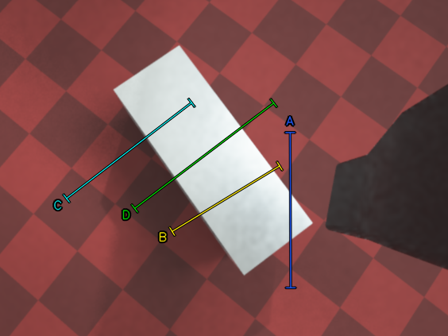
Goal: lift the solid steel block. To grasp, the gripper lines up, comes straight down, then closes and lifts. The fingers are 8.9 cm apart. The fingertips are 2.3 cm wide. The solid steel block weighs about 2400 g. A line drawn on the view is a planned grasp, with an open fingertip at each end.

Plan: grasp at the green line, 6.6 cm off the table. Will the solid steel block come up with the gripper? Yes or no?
No
